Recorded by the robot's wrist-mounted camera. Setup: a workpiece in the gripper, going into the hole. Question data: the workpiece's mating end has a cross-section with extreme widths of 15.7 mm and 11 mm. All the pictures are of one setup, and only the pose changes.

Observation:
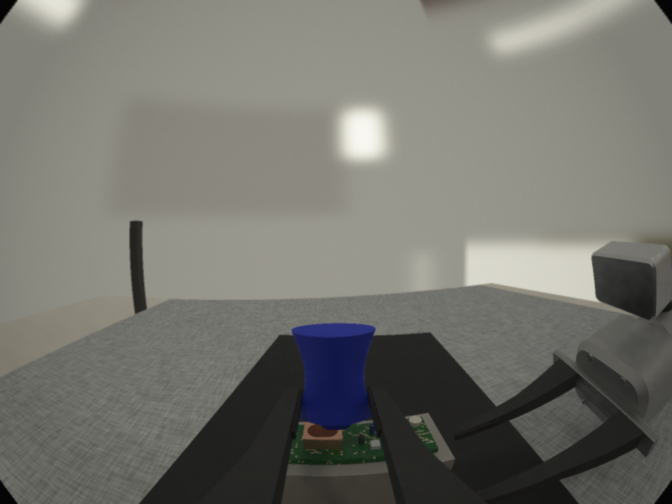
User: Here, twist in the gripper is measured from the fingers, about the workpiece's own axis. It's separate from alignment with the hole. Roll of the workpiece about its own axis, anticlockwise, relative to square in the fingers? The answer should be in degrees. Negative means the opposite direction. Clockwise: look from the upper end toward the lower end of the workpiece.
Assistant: 0.0
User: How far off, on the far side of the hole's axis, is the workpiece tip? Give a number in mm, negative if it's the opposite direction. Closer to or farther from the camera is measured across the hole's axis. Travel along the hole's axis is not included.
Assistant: -8
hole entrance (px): (322, 430)

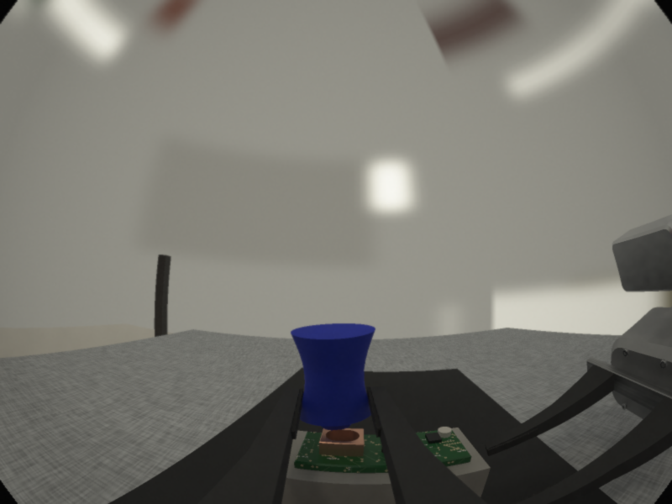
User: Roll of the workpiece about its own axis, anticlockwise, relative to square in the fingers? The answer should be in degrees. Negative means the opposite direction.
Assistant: 5.5
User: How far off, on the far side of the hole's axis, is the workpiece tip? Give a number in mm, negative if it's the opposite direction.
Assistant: 4
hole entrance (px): (342, 435)

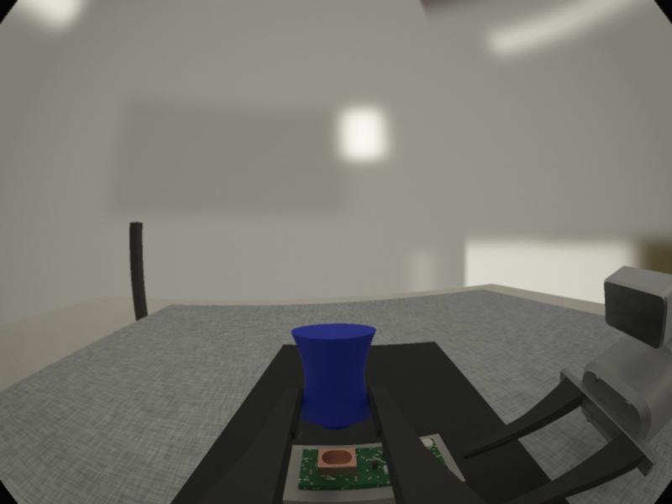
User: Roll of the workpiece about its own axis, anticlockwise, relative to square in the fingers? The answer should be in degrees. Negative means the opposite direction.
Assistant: 0.0
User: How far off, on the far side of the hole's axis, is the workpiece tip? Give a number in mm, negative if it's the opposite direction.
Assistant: 0
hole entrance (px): (336, 457)

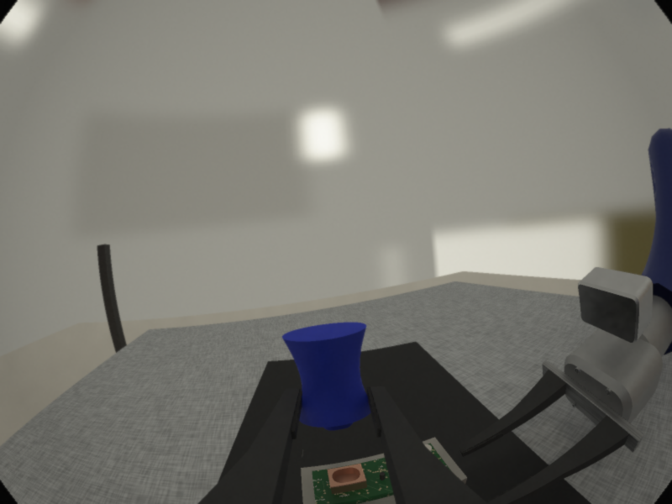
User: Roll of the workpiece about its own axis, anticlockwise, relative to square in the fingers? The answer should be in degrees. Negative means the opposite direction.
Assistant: 7.3
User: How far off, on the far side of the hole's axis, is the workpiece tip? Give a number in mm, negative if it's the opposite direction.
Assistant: 0
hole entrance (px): (346, 475)

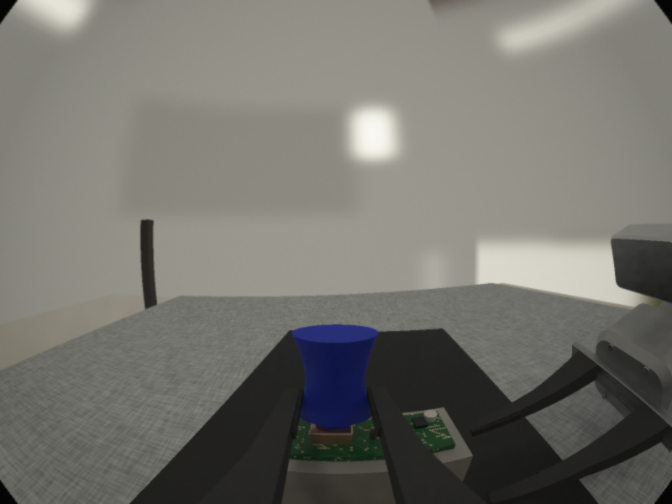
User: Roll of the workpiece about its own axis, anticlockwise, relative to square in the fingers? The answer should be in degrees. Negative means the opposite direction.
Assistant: 0.0
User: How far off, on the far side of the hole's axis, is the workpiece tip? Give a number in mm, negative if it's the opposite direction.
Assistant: 0
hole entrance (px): (331, 424)

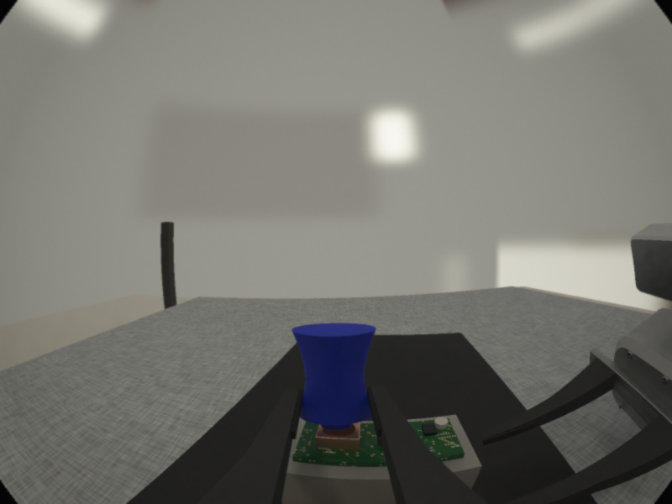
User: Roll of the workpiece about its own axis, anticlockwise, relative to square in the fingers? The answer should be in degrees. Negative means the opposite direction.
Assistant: 0.0
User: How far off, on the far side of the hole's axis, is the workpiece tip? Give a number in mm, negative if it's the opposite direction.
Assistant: 1
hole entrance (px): (339, 428)

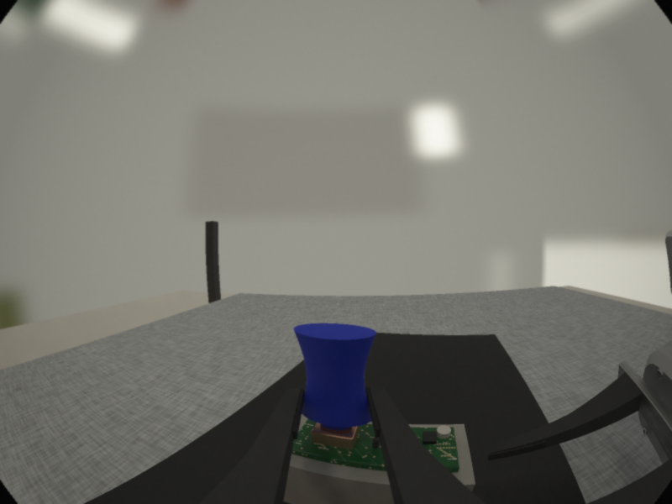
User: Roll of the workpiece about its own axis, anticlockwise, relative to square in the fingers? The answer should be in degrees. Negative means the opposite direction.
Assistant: -17.8
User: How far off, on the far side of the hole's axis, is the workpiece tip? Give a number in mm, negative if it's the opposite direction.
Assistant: 0
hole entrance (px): (336, 426)

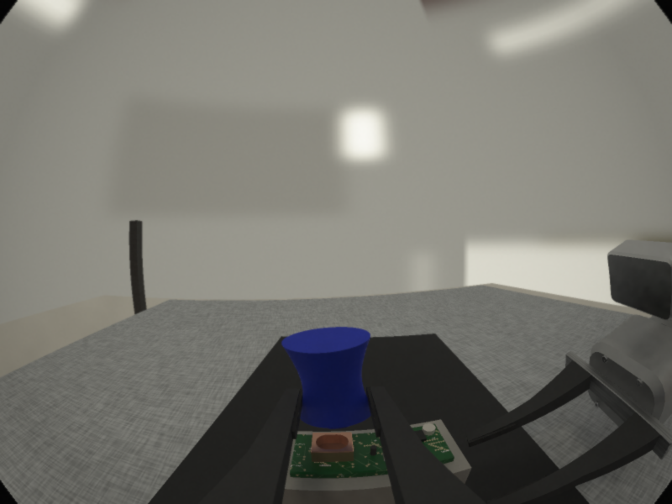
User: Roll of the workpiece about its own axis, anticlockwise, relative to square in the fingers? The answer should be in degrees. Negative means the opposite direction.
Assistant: 0.4
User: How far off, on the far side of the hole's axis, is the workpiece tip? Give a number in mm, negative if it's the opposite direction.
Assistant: 6
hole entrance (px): (332, 441)
